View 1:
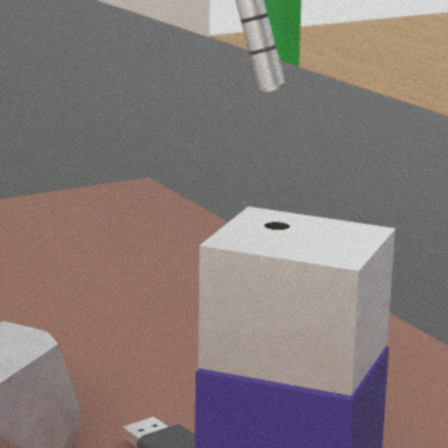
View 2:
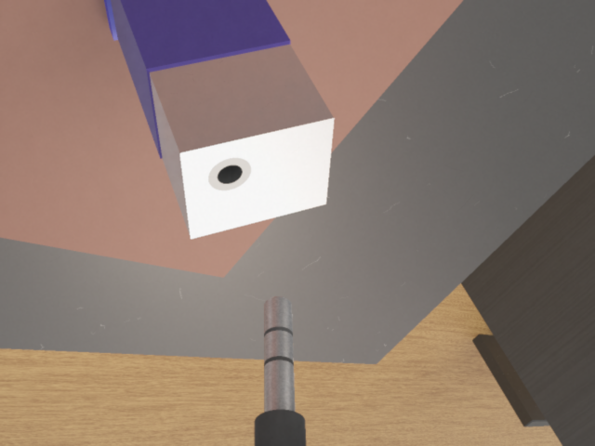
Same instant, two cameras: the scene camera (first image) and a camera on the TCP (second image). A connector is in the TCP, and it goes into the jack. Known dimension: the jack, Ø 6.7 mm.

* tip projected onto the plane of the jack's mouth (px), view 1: [268, 234]
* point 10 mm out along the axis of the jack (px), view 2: [241, 202]
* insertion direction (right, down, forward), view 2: [-0.34, -0.73, 0.59]
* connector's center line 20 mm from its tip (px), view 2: [279, 378]
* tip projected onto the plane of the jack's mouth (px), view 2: [231, 192]
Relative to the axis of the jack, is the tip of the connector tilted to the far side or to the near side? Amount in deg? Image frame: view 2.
7° to the far side
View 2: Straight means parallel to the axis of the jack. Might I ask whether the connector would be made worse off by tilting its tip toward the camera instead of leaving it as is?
No
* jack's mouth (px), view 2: [229, 174]
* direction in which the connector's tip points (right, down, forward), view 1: [0.24, 0.94, 0.23]
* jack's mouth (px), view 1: [277, 226]
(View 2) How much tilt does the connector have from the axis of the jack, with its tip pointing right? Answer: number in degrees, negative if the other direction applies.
18
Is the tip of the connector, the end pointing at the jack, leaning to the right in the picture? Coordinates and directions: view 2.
Yes
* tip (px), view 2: [277, 302]
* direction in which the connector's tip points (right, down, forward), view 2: [-0.02, -0.74, 0.67]
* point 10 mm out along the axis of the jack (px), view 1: [278, 187]
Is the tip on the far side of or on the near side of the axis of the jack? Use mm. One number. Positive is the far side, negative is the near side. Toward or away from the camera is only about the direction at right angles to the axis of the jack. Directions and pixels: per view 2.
7
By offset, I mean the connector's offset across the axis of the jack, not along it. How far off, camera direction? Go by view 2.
7 mm too far from the camera.
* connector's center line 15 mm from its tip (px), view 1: [256, 26]
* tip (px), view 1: [272, 89]
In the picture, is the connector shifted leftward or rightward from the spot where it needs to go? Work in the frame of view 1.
It's shifted leftward.
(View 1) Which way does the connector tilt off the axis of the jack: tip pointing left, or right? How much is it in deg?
17° right
